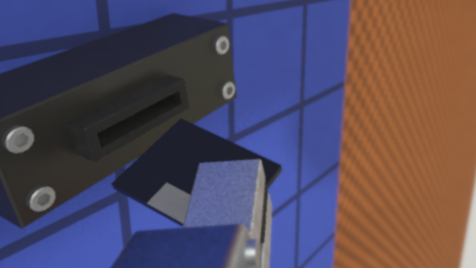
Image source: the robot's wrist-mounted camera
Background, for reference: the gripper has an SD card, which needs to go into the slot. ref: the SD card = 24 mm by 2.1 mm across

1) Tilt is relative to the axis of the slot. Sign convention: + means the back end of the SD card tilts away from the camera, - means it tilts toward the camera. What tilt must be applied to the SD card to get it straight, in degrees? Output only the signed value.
-10.2

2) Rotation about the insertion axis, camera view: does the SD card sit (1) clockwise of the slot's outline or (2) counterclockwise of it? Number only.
2

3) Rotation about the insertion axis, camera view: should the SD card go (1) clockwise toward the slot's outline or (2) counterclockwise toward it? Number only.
1

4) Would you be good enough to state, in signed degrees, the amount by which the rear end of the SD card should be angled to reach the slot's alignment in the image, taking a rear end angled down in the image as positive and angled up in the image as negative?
-5.4°

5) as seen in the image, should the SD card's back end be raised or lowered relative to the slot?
it should be raised.

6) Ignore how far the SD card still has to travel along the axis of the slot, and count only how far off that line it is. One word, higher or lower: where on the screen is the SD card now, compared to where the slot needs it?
lower
